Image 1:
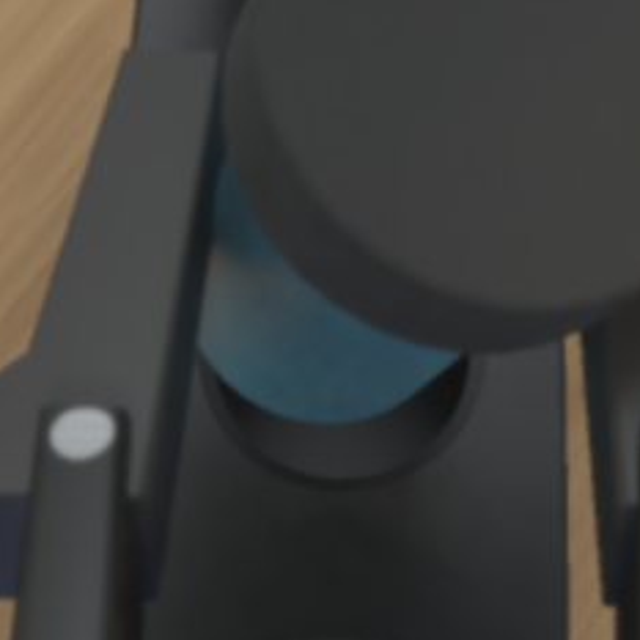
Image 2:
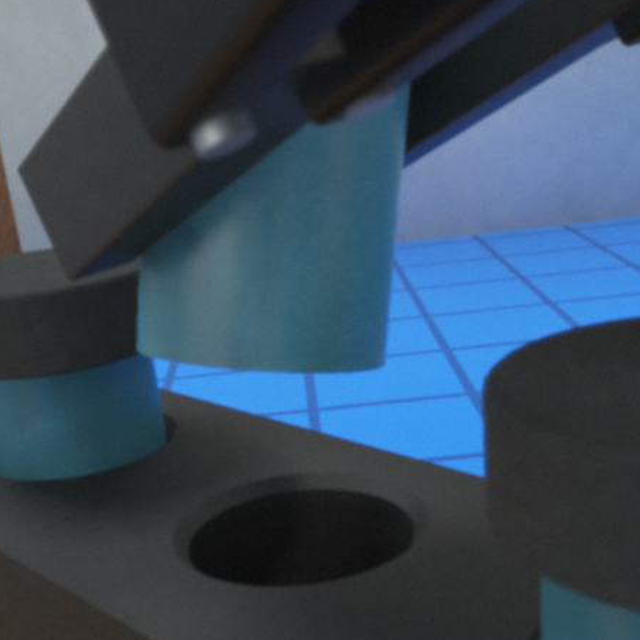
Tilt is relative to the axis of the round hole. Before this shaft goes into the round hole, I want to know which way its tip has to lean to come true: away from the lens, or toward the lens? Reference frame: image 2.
Away from the lens
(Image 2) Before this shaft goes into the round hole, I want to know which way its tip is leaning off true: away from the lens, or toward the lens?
Toward the lens
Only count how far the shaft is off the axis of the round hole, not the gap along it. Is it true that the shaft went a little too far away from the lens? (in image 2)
No
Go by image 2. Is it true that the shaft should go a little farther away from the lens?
Yes
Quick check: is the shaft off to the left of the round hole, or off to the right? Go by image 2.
It's off to the left.
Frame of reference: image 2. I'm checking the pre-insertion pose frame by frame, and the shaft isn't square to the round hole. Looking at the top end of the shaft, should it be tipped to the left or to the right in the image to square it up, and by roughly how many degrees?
To the left, about 10°
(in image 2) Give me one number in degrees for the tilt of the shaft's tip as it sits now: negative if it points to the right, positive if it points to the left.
+10°
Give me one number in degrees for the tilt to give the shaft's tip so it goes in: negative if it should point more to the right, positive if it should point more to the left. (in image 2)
-10°
